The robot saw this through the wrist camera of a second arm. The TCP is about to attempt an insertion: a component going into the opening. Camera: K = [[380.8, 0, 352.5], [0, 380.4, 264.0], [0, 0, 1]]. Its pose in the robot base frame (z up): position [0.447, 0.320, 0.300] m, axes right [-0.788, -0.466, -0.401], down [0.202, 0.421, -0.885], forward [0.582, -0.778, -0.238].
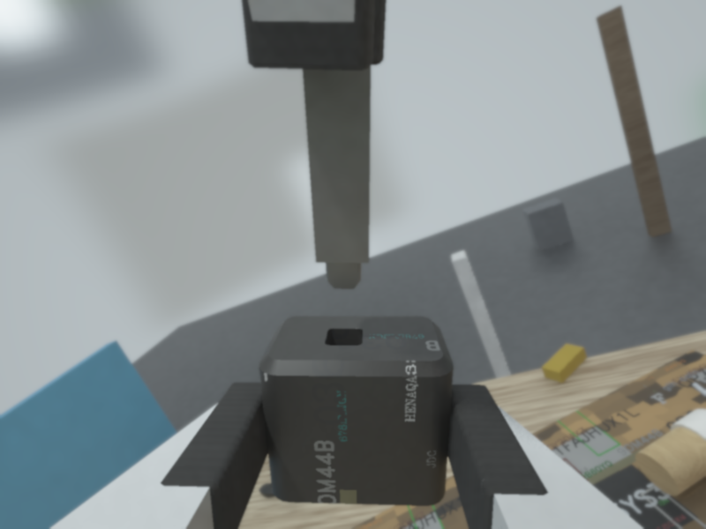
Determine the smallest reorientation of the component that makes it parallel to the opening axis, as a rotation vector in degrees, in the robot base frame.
[10, 6, 5]

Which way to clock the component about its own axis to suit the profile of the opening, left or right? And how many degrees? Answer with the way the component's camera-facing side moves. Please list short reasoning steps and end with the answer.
Across its tip, its midline runs from [334, 283] to [355, 283]
Matched to the opening, that would run from [334, 283] to [355, 283]
So it's rolled about 0°
Final answer: 0°

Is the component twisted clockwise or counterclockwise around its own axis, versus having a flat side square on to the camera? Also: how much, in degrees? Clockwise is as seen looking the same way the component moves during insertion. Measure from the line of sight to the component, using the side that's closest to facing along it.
4° clockwise

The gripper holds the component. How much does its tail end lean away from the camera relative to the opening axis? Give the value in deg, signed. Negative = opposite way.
-13

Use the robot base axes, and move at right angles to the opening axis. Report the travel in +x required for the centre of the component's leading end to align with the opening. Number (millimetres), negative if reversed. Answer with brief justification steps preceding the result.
Move right ≈ -0.3 mm, along [-0.78, -0.50, -0.38]
Move away from the camera ≈ 0.2 mm, along [0.52, -0.85, 0.04]
x: -0.3 × -0.78 + 0.2 × 0.52 = 0.3 mm
Final answer: +0.3

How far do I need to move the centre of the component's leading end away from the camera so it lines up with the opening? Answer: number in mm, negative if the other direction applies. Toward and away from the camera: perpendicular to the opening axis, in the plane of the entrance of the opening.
+0.2

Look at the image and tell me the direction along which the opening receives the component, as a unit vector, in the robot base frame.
[0.35, 0.17, -0.92]

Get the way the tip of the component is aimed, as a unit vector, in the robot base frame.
[0.45, -0.03, -0.89]
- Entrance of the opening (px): [344, 336]
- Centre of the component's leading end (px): [344, 283]
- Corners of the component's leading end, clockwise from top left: [335, 277], [355, 277], [354, 289], [333, 288]
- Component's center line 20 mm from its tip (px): [341, 171]
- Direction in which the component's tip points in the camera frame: [0.01, 0.87, 0.49]
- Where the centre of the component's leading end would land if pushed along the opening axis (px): [346, 336]
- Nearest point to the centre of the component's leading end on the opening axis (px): [342, 282]
